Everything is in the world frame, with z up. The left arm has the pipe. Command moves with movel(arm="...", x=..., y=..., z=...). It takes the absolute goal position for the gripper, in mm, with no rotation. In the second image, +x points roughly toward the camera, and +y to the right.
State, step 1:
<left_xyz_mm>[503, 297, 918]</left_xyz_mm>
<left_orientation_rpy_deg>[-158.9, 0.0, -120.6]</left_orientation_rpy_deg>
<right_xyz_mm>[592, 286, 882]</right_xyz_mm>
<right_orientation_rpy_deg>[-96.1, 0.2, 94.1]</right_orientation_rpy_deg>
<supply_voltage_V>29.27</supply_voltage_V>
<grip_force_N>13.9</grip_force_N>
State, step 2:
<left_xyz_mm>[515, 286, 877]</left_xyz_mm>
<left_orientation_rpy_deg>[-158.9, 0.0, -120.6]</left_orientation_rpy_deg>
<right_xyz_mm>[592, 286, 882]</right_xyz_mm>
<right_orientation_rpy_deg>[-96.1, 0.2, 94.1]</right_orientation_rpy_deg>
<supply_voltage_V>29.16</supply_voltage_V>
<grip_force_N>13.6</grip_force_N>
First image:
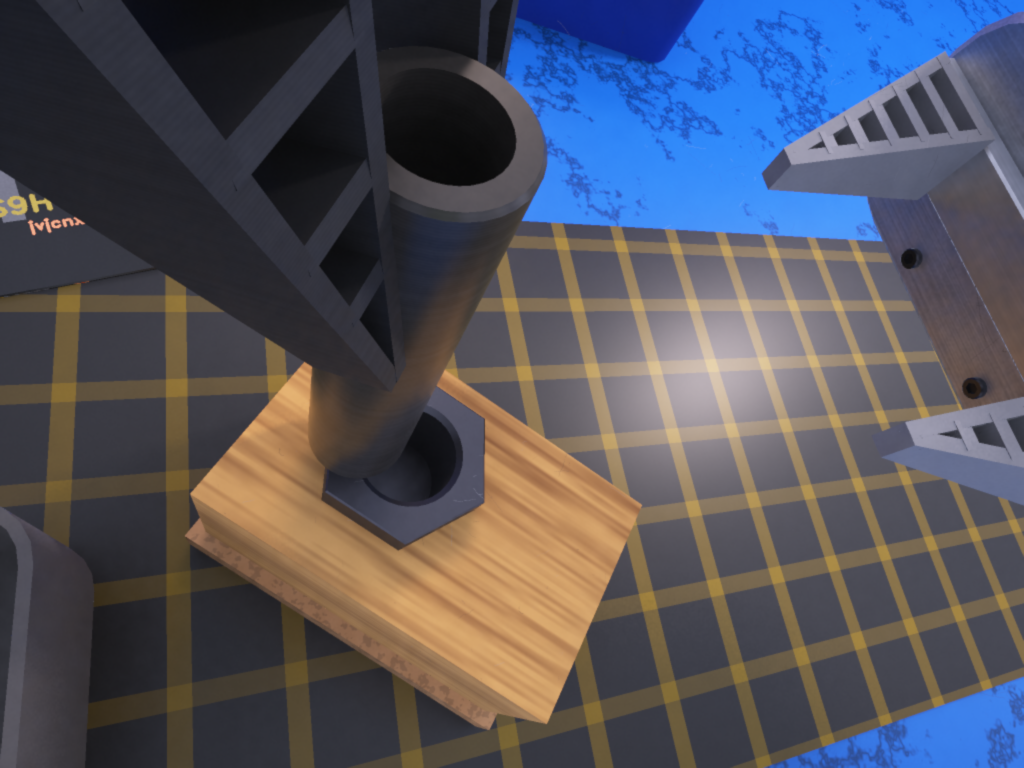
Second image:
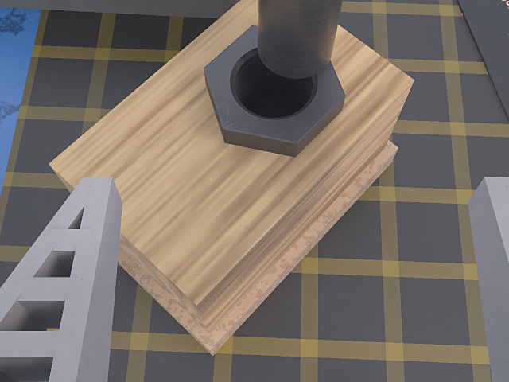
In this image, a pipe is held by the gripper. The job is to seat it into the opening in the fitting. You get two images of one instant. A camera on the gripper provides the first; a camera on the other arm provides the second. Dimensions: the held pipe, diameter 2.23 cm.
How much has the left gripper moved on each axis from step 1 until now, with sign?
[12, -11, -41]

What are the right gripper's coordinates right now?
[592, 286, 882]
